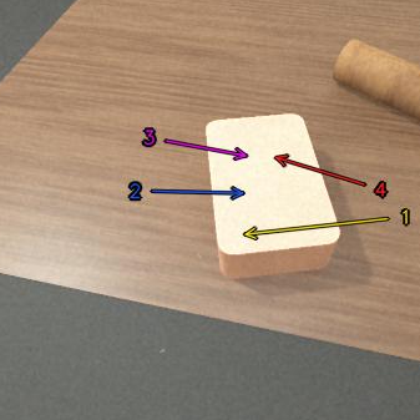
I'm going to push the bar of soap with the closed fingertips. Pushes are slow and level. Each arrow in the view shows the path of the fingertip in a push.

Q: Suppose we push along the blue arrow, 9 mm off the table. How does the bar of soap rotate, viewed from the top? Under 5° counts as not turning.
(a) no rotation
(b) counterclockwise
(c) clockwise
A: a
